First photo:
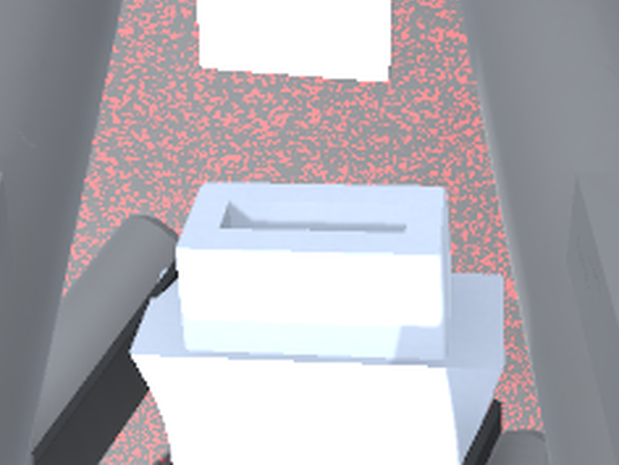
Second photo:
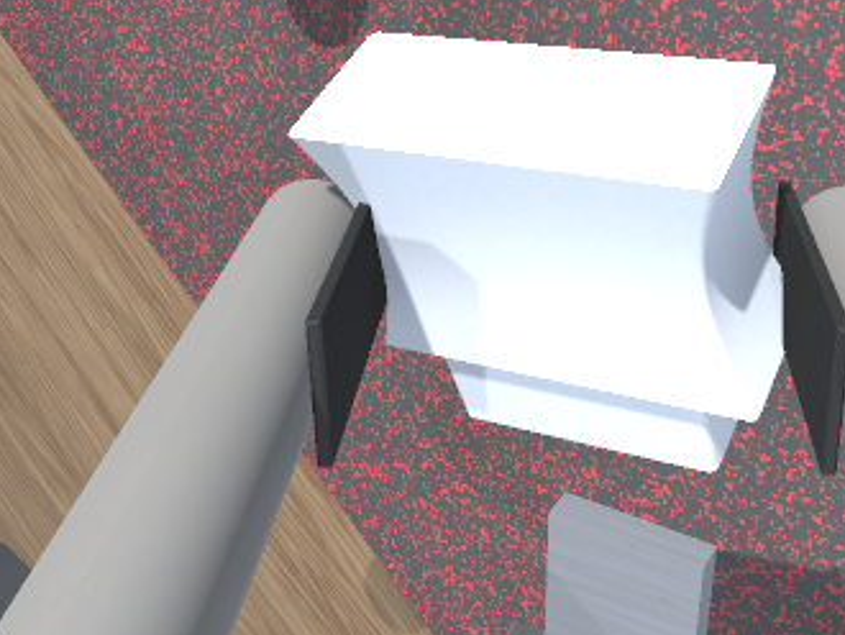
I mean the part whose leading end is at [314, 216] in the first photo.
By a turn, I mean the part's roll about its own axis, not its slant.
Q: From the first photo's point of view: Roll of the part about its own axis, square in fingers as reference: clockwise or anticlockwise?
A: anticlockwise

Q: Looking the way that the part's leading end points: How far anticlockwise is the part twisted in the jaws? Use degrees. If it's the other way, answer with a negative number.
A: -23

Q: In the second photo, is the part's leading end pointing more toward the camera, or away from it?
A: away

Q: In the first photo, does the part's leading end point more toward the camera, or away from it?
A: toward
